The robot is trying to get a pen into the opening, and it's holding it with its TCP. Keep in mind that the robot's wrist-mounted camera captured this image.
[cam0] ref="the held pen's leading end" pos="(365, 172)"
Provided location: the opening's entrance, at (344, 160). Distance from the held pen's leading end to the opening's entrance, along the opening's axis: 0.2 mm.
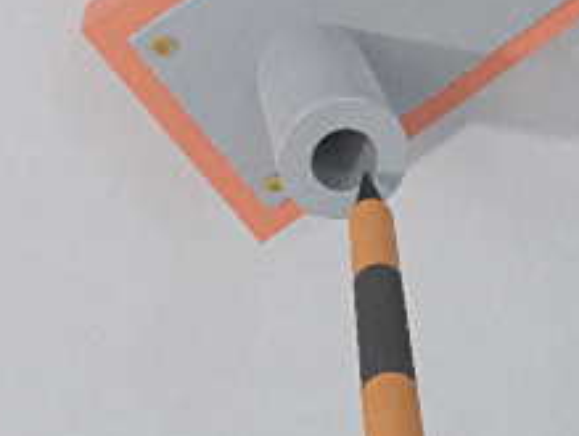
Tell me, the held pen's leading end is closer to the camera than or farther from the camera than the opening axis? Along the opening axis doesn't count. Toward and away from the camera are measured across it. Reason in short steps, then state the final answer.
Leading end at (365, 172), opening at (344, 160)
Gap along the axis ≈ 0.2 mm
Pushed straight in, it lands at (365, 172)
Its miss has a component of 19.3 px farther from the camera
Scale that way ≈ 4.76 px/mm
Offset = 19.3 / 4.76 = 4.1 mm
=> Farther

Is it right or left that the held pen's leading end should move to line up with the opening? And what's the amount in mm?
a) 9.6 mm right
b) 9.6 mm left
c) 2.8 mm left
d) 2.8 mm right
c

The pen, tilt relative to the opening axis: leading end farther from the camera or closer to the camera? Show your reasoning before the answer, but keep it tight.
Leading end at (365, 172)
50 mm back along its center line: (385, 352)
If it were straight, that would be at (425, 314)
The difference has a component of 21.6 px farther from the camera
At about 5.73 px/mm, that's 21.6 / 5.73 = 3.8 mm
Its back end leans asin(3.8 / 50) = 4° that way, so its leading end points closer to the camera
=> Closer

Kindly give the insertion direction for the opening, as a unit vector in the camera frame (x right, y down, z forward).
[-0.22, -0.29, 0.93]

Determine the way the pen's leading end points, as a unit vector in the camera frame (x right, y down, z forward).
[-0.11, -0.40, 0.91]

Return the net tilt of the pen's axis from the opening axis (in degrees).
10
